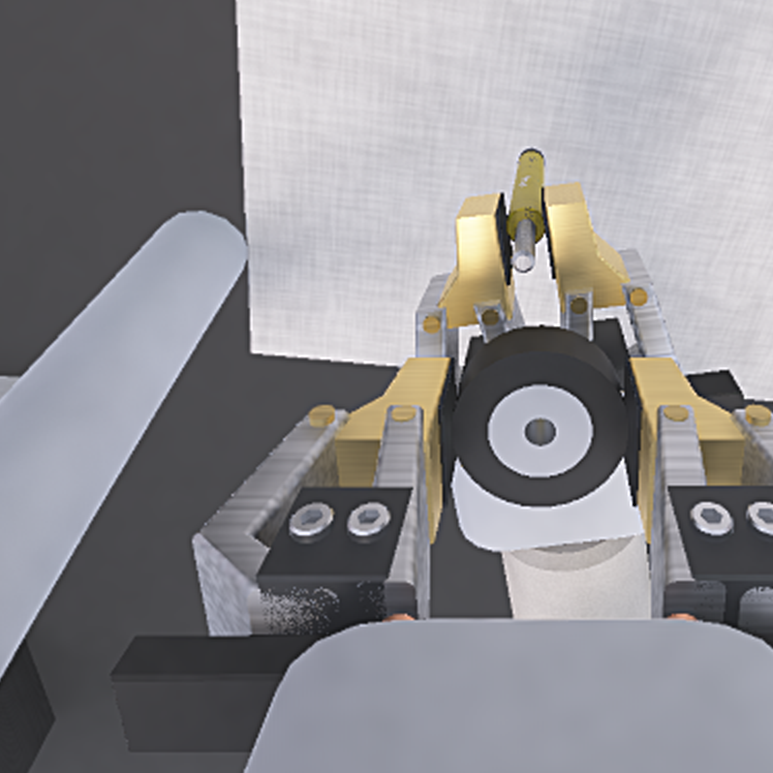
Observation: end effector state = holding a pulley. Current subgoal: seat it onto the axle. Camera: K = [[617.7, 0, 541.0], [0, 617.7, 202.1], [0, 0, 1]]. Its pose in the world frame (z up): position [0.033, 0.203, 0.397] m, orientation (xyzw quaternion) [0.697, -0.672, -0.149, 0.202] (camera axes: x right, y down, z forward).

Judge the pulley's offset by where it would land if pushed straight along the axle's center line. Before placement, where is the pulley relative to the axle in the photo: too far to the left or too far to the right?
It's too far to the right.

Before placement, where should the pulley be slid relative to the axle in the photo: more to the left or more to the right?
It should be slid more to the left.

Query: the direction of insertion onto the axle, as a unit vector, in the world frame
[-0.26, -0.07, -0.96]

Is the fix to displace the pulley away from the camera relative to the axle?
No

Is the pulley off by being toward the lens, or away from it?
Away from the lens, 33.3 mm.

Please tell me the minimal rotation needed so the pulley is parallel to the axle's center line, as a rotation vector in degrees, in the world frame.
[0, 1, 0]

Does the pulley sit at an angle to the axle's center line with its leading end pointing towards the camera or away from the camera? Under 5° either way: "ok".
ok

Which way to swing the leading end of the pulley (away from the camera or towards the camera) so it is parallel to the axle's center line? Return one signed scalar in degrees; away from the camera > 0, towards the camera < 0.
1

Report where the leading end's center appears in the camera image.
(540, 397)

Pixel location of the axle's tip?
(523, 263)

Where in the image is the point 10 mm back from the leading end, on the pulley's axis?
(540, 422)

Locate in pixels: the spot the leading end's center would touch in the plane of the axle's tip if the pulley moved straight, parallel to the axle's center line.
(540, 397)
